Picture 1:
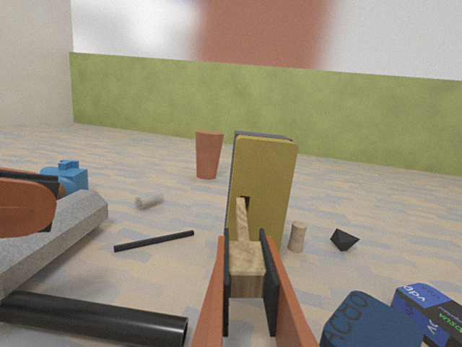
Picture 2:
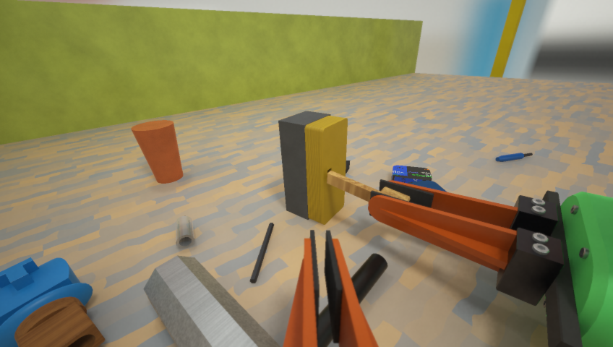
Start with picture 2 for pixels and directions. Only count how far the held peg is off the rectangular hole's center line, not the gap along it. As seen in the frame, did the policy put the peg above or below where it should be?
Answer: Below
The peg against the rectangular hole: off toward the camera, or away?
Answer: toward the camera
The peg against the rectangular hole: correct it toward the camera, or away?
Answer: away
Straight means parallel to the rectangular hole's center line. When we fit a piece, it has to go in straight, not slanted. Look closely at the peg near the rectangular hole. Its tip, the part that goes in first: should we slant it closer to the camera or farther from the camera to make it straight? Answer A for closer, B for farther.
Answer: B
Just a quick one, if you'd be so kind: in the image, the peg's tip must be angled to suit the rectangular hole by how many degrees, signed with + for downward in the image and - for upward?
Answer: +6°
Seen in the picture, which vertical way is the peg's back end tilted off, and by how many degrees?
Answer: Down, 6°
